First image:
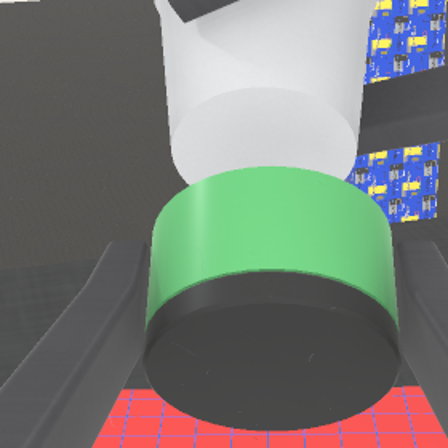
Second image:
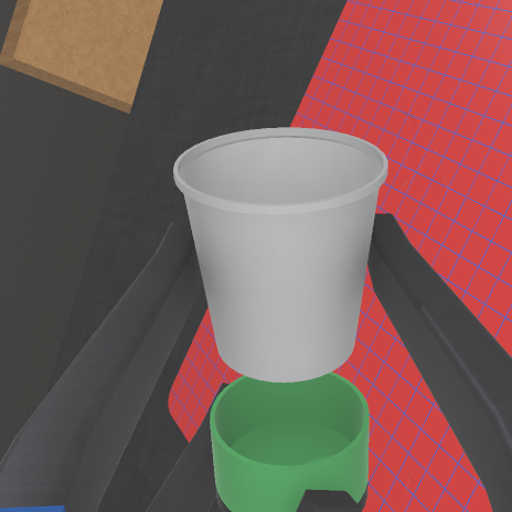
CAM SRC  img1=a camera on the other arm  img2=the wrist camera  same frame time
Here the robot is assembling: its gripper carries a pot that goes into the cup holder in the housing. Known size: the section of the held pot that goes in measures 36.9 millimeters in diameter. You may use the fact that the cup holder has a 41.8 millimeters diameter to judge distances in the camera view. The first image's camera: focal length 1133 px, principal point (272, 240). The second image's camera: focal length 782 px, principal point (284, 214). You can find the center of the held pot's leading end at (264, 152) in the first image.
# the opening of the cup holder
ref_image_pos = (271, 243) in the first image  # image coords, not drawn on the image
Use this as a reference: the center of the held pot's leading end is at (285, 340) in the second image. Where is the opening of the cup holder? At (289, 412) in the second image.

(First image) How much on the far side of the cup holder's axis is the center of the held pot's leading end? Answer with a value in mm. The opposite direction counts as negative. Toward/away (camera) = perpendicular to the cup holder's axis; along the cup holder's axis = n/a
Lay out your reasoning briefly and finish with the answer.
The first image: leading end at (264, 152), cup holder at (271, 243)
The second image: leading end at (285, 340), cup holder at (289, 412)
Let g be the gap along the axis, d the offset away from the first image's camera, and s the offset to the right in the first image
s ≈ -1.6 mm
In the first image it looks 18.1 mm out along the axis: 0.8 g - 0.6 d = 18.1
In the second image it looks -0.3 mm across the axis (right is positive): 0.88 d + 0.47 s = -0.3
Solving: g = 23.0 mm, d = 0.5 mm
=> +0.5
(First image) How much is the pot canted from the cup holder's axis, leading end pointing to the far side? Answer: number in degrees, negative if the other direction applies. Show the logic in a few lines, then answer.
Leading end at (264, 152)
30 mm back along its center line: (265, 48)
If it were straight, that would be at (264, 47)
The difference has a component of 0.6 px to the far side
At about 3.43 px/mm, that's 0.6 / 3.43 = 0.2 mm
Its rear end leans asin(0.2 / 30) = 0° that way
=> 0
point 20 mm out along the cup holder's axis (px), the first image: (271, 162)
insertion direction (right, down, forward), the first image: [0.00, 0.80, -0.60]
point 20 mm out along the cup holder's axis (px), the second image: (287, 352)
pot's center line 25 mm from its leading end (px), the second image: (283, 257)
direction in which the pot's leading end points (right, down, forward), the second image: [0.03, 0.91, 0.42]
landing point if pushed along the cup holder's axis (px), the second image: (288, 408)
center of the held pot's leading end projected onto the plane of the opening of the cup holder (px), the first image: (263, 245)
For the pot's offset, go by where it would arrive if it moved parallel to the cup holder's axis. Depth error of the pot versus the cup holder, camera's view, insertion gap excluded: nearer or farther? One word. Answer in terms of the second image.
farther
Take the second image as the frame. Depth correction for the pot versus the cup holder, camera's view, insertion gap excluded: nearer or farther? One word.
nearer
